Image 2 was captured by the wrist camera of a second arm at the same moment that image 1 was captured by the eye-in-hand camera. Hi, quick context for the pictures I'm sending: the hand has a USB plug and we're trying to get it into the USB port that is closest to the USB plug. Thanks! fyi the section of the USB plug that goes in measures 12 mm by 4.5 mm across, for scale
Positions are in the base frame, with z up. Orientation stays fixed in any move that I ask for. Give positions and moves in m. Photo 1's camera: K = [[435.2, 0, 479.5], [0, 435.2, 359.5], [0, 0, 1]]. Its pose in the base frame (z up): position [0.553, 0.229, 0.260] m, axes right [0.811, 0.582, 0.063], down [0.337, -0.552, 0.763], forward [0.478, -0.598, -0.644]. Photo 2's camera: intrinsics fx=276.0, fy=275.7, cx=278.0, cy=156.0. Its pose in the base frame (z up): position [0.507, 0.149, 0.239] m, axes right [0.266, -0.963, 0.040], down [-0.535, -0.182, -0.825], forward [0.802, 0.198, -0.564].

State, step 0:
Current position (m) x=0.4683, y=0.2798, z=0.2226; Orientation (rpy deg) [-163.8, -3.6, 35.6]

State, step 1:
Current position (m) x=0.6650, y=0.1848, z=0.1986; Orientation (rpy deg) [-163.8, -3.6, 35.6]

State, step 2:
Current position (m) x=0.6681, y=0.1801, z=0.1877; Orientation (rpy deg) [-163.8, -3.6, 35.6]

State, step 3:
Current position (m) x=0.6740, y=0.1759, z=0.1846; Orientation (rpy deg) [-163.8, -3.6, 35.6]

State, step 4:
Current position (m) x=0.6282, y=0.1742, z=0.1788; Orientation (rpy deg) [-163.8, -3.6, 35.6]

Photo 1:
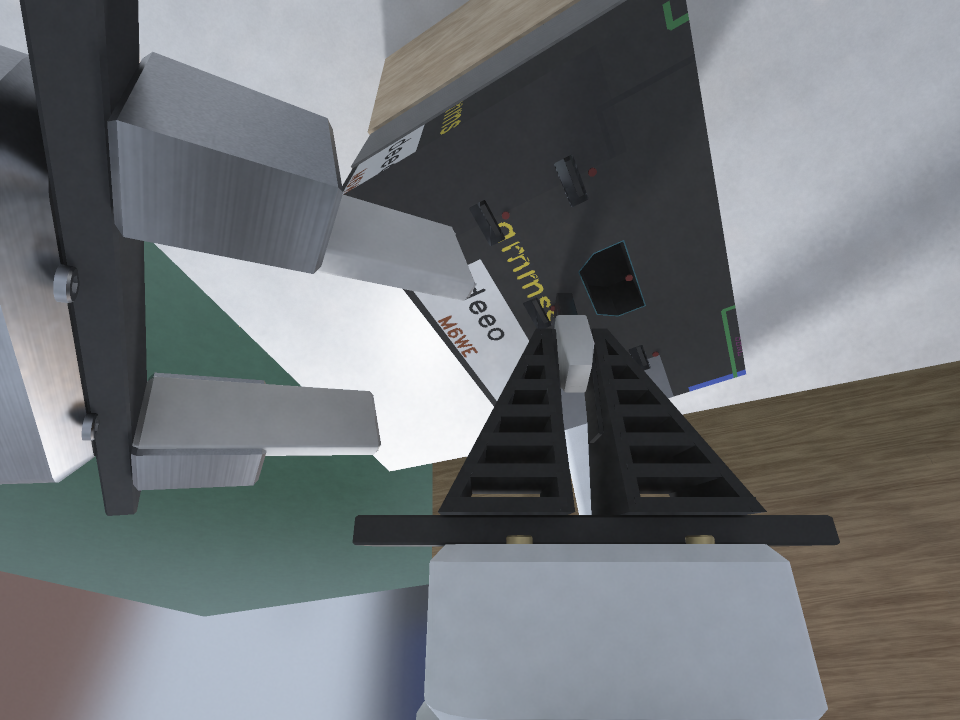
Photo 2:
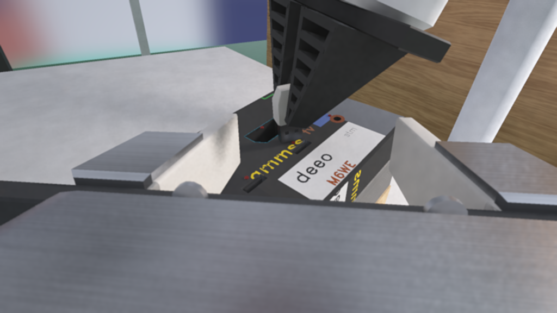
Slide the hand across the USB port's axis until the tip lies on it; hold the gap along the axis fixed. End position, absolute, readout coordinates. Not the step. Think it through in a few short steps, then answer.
Now at x=0.6282, y=0.1742, z=0.1788
Move by x=-0.0036, y=-0.0065, z=0.0000
x: 0.6282 - 0.0036 = 0.6246
y: 0.1742 - 0.0065 = 0.1677
z: 0.1788 + 0.0000 = 0.1788
So: x=0.6246, y=0.1677, z=0.1788
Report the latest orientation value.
[-163.8, -3.6, 35.6]
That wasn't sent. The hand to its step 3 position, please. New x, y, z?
x=0.6740, y=0.1759, z=0.1846
